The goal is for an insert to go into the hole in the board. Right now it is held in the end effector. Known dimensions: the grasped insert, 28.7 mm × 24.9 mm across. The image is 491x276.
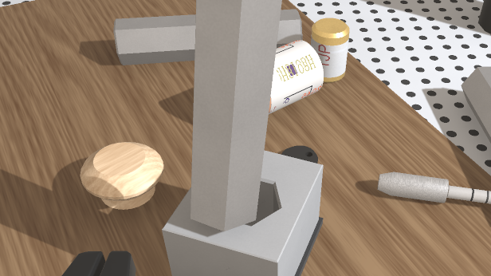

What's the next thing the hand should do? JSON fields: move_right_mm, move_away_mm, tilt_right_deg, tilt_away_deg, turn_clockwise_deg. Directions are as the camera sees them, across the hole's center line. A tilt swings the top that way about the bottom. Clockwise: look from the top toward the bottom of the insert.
{"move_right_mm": 9.5, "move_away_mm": 8.4, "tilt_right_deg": -7, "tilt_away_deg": -8, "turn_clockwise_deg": -4}
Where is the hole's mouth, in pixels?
(245, 198)
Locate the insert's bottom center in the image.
(222, 210)
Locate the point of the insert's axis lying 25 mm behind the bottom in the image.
(226, 156)
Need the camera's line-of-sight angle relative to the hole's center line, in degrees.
45
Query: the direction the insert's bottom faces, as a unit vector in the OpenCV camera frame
[-0.15, 0.78, 0.61]
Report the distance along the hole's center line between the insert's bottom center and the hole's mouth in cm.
0.25 cm
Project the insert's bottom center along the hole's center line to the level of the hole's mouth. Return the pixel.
(223, 214)
